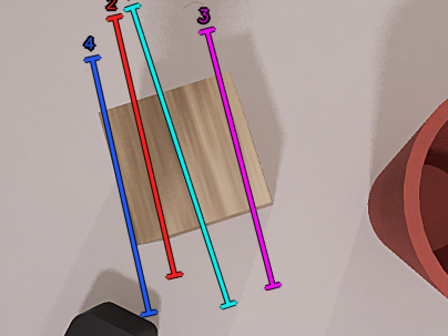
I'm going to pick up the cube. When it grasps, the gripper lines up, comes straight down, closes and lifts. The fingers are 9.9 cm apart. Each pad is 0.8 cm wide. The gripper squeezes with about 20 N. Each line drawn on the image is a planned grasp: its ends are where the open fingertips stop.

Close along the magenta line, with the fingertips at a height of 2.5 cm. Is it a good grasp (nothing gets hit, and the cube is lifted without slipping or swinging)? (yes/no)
yes
